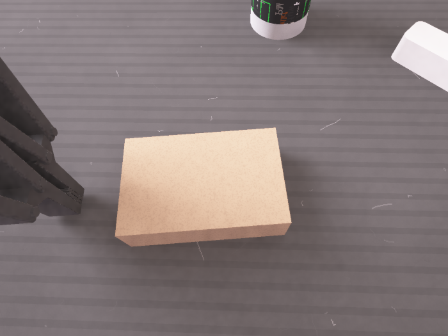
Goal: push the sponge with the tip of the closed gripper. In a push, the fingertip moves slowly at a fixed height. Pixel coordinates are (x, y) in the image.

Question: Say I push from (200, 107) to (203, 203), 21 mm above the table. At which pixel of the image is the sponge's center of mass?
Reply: (204, 186)

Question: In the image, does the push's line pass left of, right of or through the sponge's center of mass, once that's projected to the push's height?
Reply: Through it

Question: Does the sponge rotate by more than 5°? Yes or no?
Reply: No
